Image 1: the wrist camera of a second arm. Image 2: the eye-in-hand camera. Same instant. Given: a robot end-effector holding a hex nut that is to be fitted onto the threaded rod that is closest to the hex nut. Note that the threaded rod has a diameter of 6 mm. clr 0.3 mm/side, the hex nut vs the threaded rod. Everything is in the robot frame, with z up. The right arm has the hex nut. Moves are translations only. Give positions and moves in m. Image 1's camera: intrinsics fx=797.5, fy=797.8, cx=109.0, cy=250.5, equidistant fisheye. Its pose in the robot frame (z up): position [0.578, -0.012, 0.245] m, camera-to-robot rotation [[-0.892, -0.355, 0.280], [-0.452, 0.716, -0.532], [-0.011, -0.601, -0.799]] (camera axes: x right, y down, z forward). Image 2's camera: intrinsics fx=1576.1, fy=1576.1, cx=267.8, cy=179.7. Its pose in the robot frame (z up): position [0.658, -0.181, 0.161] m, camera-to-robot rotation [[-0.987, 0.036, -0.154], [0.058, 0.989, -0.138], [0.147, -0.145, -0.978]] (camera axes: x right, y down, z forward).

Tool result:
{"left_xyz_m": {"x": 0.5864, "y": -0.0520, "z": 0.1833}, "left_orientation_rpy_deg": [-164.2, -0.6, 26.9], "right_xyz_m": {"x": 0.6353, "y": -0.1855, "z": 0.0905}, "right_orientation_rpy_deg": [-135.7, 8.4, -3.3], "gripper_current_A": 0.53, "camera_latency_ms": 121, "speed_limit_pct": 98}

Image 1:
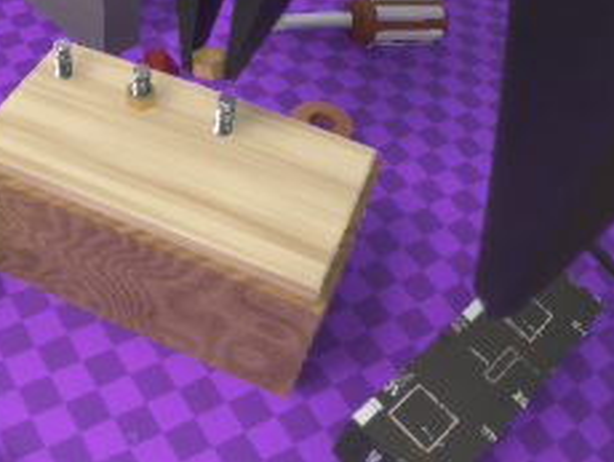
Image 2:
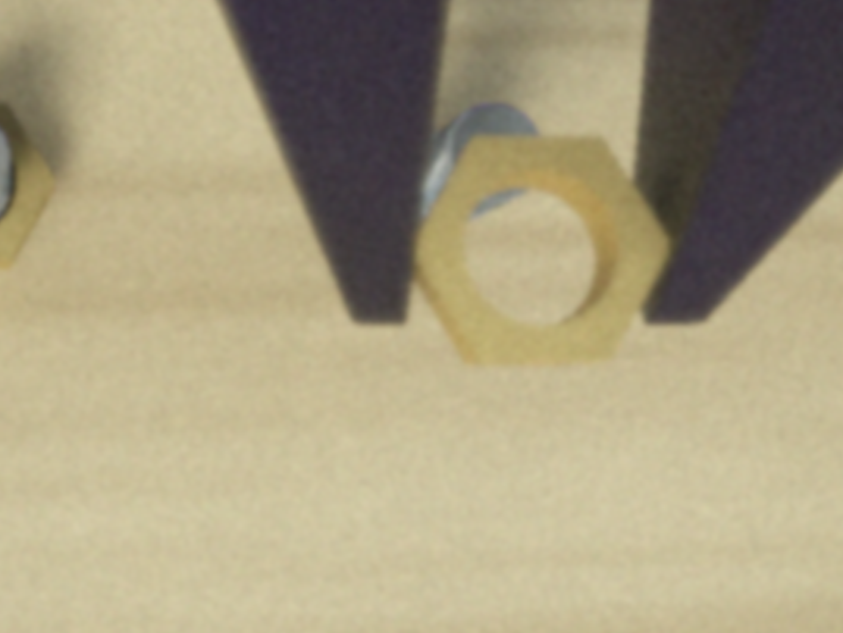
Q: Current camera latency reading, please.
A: 121 ms
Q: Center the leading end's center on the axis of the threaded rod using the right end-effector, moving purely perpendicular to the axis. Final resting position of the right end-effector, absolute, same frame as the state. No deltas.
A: {"x": 0.6311, "y": -0.1930, "z": 0.0905}
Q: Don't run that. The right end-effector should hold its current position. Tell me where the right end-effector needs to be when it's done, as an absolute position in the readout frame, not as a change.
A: {"x": 0.6353, "y": -0.1855, "z": 0.0905}
